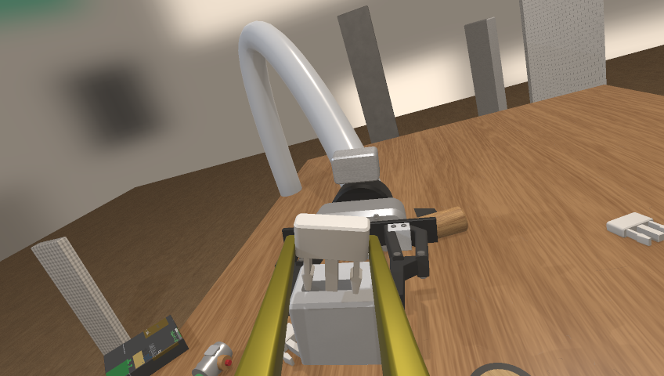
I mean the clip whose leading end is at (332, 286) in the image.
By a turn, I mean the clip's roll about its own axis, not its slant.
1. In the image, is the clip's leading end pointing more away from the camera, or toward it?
Away
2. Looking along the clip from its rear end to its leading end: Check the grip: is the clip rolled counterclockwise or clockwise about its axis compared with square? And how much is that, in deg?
Clockwise, 5°
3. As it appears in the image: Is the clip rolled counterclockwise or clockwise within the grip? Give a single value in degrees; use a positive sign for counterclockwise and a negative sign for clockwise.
-5
